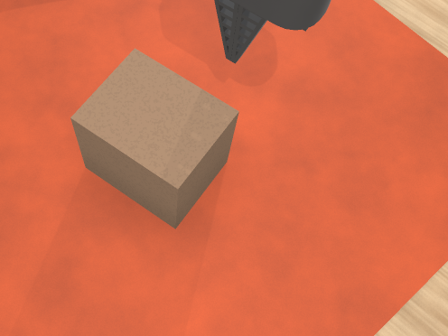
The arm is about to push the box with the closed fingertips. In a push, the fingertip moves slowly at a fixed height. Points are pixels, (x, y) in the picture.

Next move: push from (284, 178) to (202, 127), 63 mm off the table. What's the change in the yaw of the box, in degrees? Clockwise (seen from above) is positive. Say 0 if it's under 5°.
-7
